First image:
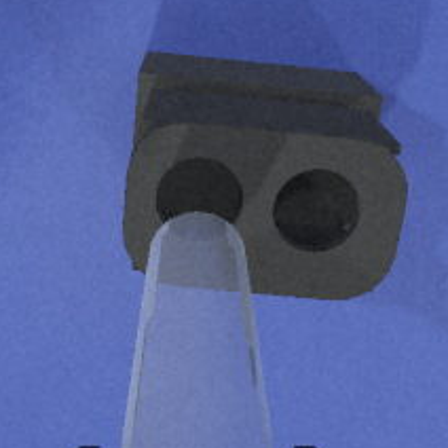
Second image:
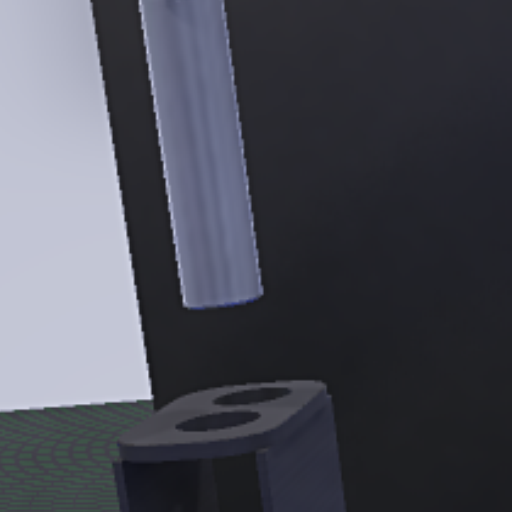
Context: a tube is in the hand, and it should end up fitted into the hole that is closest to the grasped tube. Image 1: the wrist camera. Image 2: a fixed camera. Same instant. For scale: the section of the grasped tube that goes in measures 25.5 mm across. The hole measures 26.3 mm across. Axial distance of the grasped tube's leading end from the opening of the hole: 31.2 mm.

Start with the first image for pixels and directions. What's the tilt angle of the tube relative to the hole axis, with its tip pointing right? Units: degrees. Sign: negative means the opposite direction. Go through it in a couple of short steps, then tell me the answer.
Tip at [197, 255]
50 mm back along its center line: [197, 346]
If it were straight, that would be at [197, 346]
The difference has a component of 0.0 px left
At about 4.79 px/mm, that's 0.0 / 4.79 = 0.0 mm
Its back end leans asin(0.0 / 50) = 0° that way
So: 0

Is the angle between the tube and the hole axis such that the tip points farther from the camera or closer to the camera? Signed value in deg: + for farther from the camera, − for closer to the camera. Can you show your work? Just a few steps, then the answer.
If it were straight, the tube would be seen about 22° from end-on
It's seen about 22° from end-on
Its back end leans 22 - 22 = 0°
So: 0

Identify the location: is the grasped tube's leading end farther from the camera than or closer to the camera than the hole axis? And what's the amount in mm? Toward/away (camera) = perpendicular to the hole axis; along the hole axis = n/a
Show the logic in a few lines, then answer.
The first image: tip at [197, 255], hole at [199, 200]
The second image: tip at [223, 302], hole at [252, 396]
Let g be the gap along the axis, d the offset away from the first image's camera, and s the offset to the right in the first image
s ≈ -0.6 mm
In the first image it looks 14.7 mm out along the axis: 0.32 g + 0.95 d = 14.7
In the second image it looks 31.0 mm out along the axis: 0.98 g + 0.04 d - 0.17 s = 31.0
Solving: g = 31.3 mm, d = 4.9 mm
So: Farther, 4.9 mm
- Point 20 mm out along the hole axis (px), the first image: [199, 223]
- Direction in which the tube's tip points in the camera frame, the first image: [0.00, -0.37, 0.93]
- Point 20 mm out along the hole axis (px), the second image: [243, 335]
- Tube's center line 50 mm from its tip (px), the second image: [201, 143]
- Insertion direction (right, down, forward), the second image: [0.14, 0.95, 0.27]
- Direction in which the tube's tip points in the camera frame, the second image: [0.14, 0.95, 0.27]
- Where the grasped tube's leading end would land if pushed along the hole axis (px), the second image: [237, 397]
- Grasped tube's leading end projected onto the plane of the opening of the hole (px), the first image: [197, 216]

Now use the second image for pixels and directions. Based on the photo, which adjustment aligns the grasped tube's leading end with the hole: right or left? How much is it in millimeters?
Right, 4.9 mm

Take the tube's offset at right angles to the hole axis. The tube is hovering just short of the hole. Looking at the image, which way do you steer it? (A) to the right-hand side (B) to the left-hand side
A
